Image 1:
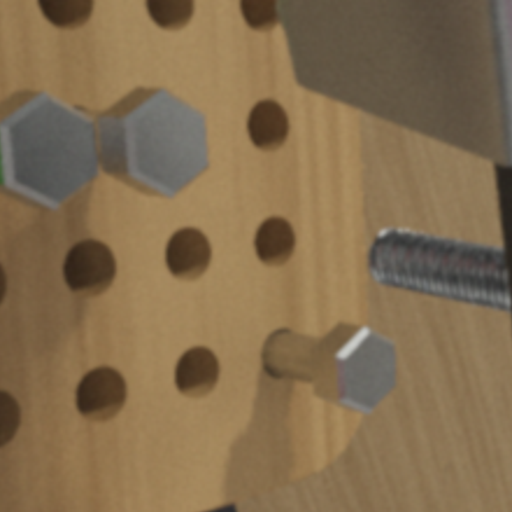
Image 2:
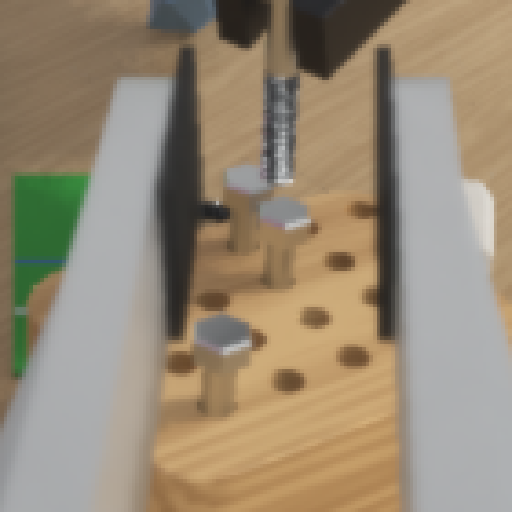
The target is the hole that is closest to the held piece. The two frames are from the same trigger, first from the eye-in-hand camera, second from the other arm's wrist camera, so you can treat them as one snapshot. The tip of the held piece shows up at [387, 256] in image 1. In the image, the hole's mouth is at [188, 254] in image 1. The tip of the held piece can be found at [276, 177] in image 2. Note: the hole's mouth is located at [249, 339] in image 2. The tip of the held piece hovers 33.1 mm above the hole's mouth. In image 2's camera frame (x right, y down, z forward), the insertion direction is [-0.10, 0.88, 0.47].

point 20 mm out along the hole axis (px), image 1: [306, 272]
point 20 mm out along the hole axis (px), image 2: [257, 247]
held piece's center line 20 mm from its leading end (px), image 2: [282, 76]
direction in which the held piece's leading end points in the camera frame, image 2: [-0.07, 0.86, 0.50]
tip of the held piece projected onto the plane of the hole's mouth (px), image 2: [261, 332]
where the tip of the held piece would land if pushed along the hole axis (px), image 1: [181, 228]
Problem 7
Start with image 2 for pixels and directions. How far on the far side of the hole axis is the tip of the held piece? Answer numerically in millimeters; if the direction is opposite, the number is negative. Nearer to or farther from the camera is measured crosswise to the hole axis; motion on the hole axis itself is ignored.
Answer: 2.3
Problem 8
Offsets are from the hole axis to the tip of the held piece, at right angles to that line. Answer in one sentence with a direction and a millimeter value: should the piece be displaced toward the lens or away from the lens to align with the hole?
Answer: It should be displaced 2.3 mm toward the lens.
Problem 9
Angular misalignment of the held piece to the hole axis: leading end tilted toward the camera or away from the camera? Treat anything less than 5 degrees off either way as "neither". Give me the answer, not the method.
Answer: neither
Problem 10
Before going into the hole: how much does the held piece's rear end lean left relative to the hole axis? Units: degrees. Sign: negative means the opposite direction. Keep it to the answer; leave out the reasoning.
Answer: 2
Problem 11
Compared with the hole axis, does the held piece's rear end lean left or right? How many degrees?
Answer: left, 2 degrees
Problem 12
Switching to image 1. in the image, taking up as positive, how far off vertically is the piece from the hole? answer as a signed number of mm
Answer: +2.8 mm
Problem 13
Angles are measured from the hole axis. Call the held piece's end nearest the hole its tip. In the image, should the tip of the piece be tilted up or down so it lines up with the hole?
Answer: down
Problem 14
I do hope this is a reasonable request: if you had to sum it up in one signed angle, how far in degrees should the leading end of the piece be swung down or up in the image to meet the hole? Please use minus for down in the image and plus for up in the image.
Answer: -3°
